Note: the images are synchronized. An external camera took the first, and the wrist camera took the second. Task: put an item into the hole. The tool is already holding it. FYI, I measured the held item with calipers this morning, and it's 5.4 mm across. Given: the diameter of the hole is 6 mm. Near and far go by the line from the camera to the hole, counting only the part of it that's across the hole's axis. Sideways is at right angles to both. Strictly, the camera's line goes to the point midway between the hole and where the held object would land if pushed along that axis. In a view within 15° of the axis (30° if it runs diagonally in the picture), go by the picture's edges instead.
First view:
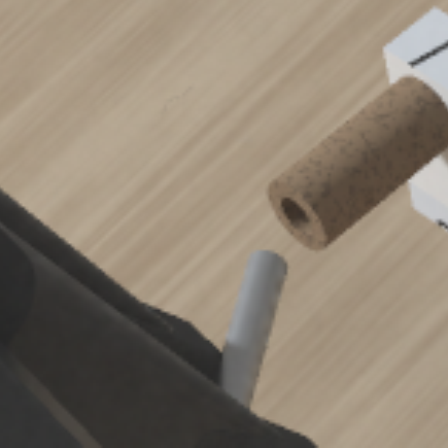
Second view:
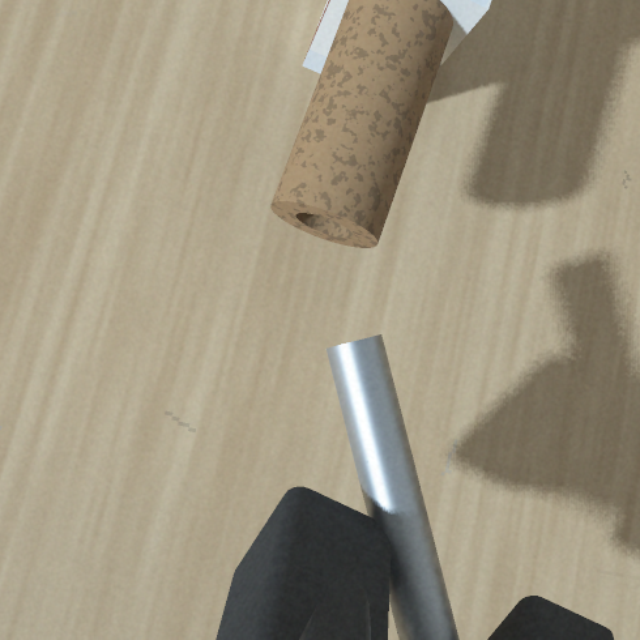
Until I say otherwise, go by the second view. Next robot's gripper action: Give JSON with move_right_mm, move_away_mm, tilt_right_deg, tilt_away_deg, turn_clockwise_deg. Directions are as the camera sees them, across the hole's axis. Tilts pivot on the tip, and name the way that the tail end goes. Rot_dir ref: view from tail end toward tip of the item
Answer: {"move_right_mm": -6.4, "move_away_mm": 2.7, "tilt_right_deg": -33, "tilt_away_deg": -6, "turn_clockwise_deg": 0}
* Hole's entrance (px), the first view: [296, 216]
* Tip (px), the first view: [267, 264]
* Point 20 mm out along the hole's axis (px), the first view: [188, 303]
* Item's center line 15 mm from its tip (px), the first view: [243, 352]
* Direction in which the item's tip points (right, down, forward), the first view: [0.27, -0.59, 0.76]
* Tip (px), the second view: [353, 341]
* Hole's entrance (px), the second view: [324, 225]
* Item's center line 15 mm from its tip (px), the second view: [393, 497]
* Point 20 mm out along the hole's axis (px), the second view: [254, 419]
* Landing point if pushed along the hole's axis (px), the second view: [388, 241]
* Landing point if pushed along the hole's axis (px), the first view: [323, 218]
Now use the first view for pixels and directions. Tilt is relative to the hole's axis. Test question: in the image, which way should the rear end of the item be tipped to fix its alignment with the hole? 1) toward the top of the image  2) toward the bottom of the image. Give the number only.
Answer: 1
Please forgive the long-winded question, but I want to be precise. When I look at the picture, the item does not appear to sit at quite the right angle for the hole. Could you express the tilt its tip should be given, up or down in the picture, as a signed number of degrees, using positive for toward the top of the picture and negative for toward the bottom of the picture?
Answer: -26°
